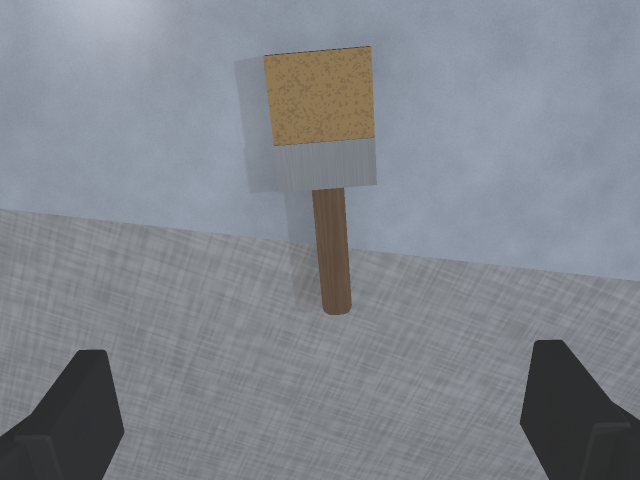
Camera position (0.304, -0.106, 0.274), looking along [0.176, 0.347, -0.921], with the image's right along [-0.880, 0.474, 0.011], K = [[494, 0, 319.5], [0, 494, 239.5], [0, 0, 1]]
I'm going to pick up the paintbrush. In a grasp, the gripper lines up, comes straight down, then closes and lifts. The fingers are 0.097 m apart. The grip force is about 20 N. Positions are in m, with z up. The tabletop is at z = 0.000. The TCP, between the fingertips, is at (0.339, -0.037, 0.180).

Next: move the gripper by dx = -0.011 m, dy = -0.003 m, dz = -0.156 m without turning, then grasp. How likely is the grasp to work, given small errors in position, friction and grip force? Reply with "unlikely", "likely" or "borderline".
unlikely
